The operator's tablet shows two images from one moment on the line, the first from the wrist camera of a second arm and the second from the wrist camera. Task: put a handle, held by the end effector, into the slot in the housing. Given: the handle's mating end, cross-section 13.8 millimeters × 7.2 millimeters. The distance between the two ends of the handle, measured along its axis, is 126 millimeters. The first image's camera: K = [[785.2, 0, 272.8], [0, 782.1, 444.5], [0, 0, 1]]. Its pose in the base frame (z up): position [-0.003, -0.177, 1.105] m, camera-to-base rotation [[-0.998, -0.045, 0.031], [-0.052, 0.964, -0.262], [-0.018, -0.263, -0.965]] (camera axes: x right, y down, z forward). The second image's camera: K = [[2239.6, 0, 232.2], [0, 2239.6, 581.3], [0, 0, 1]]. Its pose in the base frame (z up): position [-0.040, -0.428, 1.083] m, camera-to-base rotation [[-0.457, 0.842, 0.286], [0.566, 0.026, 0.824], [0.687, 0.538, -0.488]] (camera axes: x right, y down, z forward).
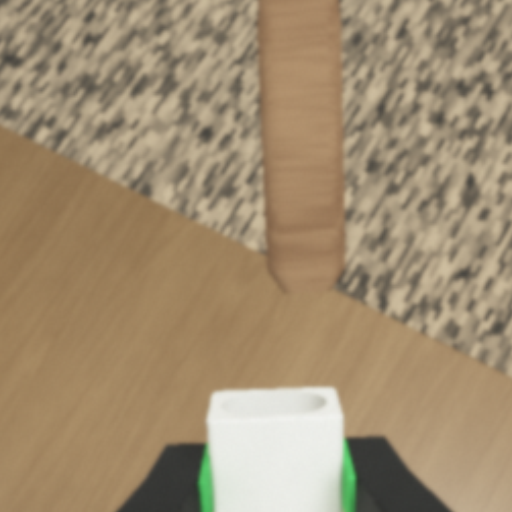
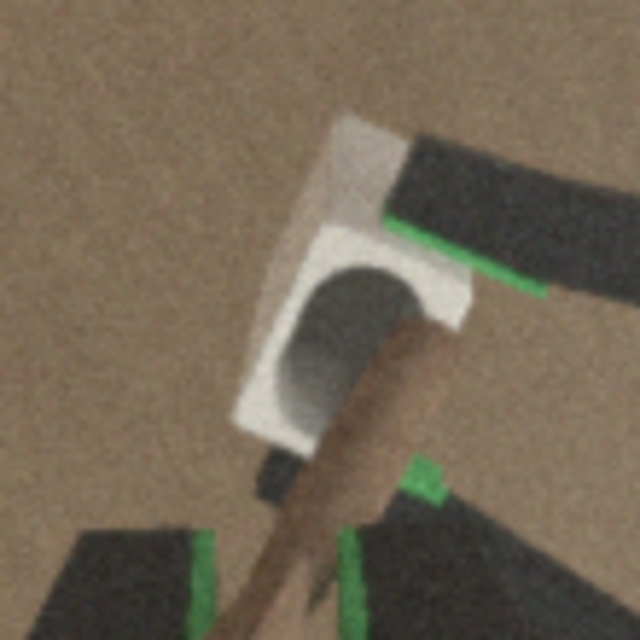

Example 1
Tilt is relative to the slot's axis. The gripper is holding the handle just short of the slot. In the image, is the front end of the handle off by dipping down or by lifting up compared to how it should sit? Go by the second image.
down

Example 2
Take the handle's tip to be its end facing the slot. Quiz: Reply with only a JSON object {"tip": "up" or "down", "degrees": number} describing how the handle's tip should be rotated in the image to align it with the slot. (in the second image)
{"tip": "up", "degrees": 3}

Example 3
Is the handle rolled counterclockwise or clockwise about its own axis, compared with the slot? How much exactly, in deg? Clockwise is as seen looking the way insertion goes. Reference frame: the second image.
clockwise, 4°

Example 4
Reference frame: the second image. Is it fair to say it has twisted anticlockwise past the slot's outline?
No

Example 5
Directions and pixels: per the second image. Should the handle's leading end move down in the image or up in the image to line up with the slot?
down

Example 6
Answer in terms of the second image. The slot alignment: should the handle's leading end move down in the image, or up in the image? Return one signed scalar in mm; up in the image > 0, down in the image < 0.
-4.3

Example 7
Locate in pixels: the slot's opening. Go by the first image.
(274, 403)

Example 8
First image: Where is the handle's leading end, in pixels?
(306, 292)

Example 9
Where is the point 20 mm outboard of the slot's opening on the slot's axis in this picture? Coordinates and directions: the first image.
(270, 299)

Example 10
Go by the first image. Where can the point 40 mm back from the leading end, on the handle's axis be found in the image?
(299, 45)

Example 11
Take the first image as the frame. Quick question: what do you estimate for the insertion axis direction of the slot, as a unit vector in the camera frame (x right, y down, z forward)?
[0.04, 0.93, 0.37]

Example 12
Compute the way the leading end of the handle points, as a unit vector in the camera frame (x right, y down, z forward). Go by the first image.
[0.04, 0.97, 0.23]

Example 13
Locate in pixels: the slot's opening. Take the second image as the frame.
(349, 356)

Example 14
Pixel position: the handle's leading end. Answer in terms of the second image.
(411, 373)

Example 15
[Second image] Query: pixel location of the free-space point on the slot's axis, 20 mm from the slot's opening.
(345, 409)

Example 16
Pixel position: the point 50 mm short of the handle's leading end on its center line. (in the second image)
(329, 513)

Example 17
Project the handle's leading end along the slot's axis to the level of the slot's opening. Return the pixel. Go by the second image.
(411, 317)

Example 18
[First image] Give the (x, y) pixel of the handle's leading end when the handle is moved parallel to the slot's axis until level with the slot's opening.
(309, 408)
